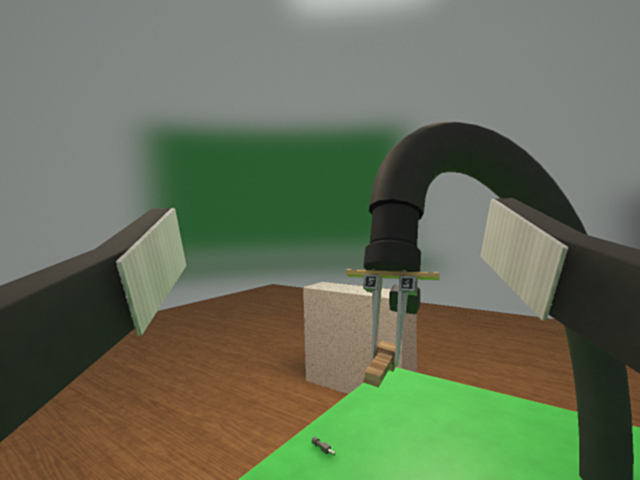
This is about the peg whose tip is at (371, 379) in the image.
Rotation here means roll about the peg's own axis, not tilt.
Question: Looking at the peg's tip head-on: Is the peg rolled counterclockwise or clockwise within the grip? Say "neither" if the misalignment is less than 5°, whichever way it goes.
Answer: Clockwise
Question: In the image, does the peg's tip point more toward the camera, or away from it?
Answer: Toward
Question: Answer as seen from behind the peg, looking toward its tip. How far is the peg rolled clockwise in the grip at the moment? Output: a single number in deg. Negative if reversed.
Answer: -10.6
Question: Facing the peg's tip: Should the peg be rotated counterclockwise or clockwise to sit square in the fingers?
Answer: Counterclockwise
